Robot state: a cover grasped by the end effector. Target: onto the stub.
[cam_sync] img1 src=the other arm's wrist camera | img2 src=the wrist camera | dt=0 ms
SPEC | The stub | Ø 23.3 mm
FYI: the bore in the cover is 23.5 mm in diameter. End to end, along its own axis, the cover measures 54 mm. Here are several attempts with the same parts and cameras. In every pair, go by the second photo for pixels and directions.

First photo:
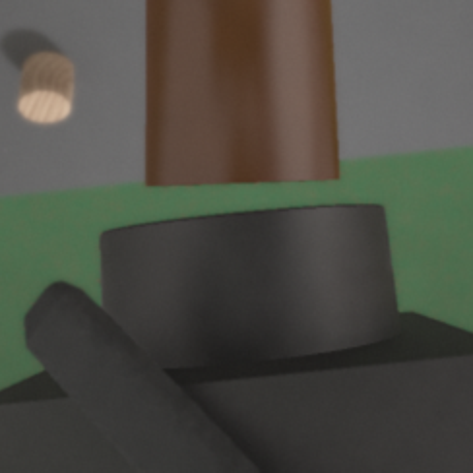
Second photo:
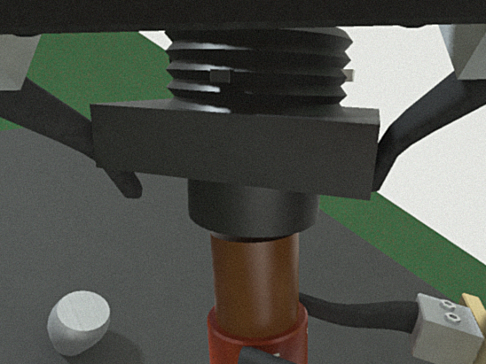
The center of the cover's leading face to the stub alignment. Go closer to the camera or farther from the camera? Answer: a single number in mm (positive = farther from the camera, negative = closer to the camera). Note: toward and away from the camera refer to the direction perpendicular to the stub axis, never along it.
-0.1
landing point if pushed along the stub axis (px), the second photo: [254, 227]
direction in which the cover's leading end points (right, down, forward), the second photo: [-0.04, 0.95, 0.31]

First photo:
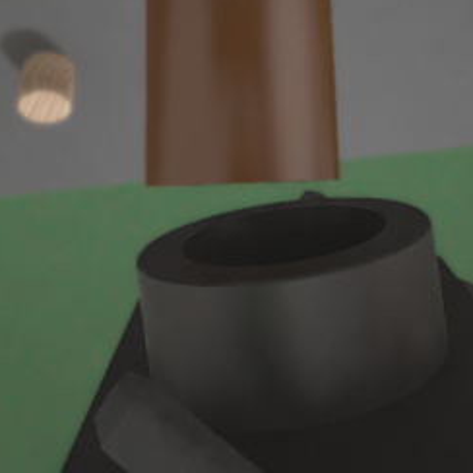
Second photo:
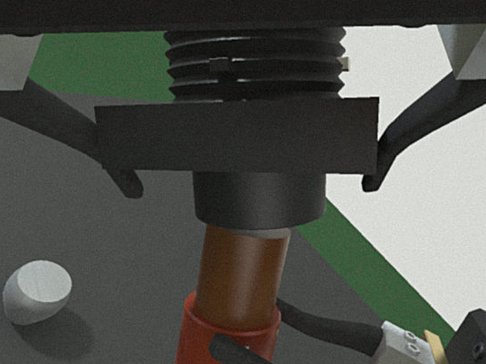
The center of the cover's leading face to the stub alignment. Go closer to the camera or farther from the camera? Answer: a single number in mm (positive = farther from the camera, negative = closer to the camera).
5.3
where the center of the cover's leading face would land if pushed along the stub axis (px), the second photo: [256, 230]
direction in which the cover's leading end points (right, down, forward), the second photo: [0.02, 0.97, 0.24]

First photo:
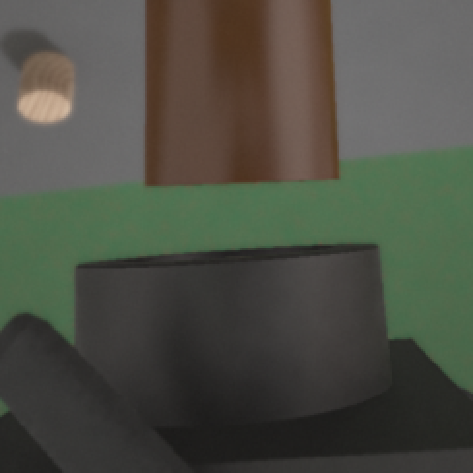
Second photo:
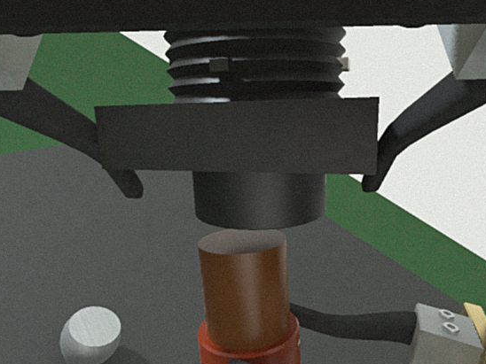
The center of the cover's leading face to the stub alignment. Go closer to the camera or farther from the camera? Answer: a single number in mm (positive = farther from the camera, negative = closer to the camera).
0.4
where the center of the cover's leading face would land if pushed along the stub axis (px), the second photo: [262, 238]
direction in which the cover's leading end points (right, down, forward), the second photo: [0.02, 0.97, 0.24]

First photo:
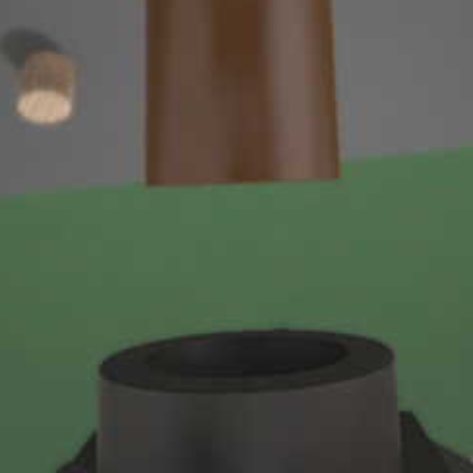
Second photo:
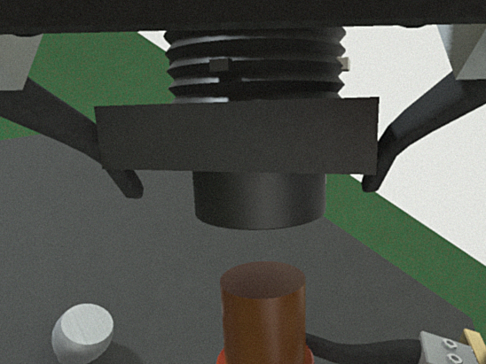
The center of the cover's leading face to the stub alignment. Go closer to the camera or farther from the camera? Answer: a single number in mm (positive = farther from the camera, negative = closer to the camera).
0.0
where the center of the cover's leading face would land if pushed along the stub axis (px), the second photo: [262, 277]
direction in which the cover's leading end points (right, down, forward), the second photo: [0.02, 0.97, 0.24]

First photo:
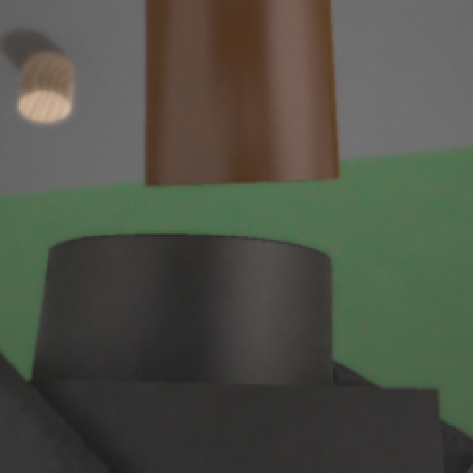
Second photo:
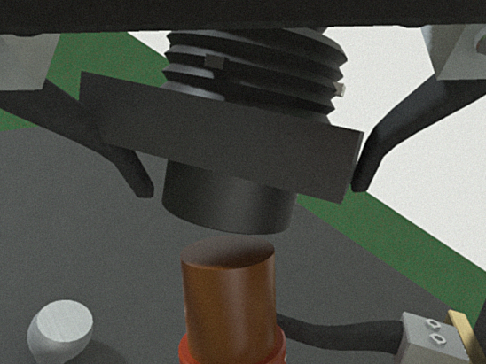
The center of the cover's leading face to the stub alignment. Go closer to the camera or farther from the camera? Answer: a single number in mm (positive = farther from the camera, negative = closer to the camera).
-6.6
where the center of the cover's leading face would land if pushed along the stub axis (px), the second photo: [229, 241]
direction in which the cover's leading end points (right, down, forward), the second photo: [-0.21, 0.95, 0.23]

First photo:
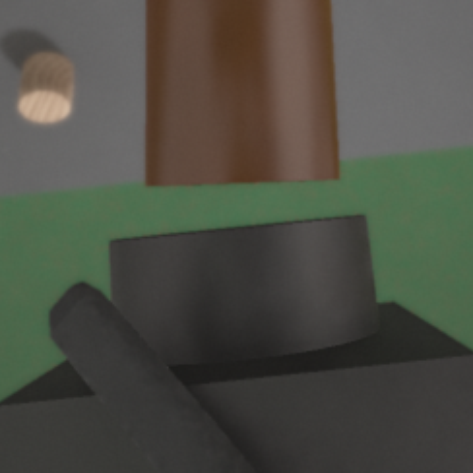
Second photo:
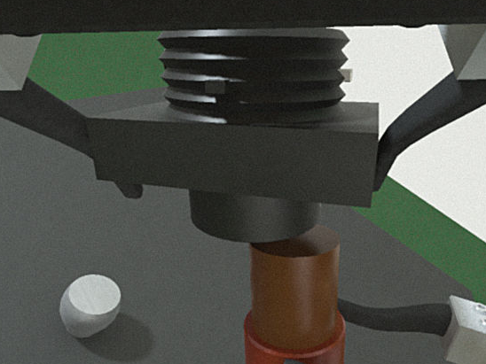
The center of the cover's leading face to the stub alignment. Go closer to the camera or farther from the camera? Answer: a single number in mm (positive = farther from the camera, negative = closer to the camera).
-3.8
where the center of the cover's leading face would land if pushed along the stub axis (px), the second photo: [256, 232]
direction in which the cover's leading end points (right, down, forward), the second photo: [0.00, 0.93, 0.37]
